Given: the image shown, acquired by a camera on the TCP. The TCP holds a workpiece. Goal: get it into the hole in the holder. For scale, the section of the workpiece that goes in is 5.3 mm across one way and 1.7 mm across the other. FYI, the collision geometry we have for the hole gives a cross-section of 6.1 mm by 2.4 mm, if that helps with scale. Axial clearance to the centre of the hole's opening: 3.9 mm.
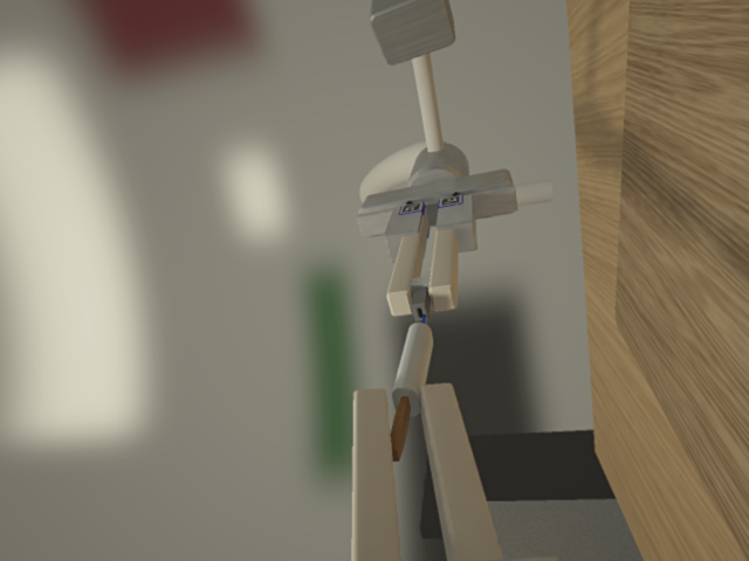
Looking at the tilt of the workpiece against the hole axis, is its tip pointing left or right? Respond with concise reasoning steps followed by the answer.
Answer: Tip at (425, 318)
50 mm back along its center line: (409, 389)
If it were straight, that would be at (415, 391)
The difference has a component of 7.1 px left
At about 2.6 px/mm, that's 7.1 / 2.6 = 2.7 mm
Its tail end leans asin(2.7 / 50) = 3° that way, so its tip points right
=> Right

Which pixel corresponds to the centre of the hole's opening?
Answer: (420, 312)

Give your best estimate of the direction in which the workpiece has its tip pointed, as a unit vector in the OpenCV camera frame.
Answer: [0.22, -0.48, 0.85]

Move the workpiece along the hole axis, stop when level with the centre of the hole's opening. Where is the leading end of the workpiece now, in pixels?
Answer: (425, 313)
